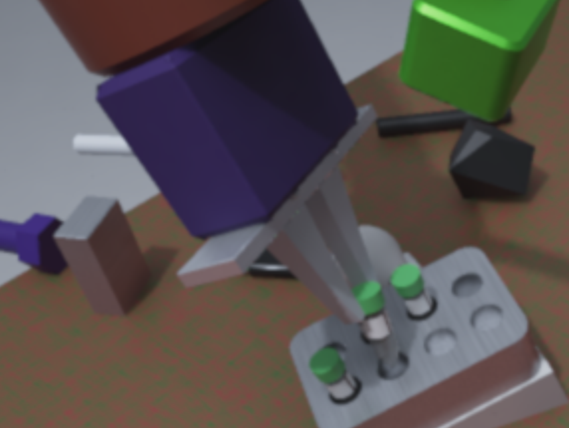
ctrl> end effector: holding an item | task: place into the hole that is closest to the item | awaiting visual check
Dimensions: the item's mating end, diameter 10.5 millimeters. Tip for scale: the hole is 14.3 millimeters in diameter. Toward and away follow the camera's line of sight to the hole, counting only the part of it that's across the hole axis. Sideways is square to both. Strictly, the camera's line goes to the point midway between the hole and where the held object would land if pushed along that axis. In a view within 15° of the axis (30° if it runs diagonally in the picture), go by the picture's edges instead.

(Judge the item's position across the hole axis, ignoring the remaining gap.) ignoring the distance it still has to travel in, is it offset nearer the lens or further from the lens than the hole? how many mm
nearer the lens, 2 mm

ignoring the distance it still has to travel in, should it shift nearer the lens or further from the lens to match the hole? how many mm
further from the lens, 2 mm

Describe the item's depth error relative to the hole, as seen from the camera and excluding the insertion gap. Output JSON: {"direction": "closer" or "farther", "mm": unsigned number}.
{"direction": "closer", "mm": 2}

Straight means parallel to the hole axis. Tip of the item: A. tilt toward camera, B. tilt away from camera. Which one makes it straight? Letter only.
B

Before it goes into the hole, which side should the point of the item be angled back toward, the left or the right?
It should be angled back toward the right.

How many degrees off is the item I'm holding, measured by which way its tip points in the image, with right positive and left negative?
-9°
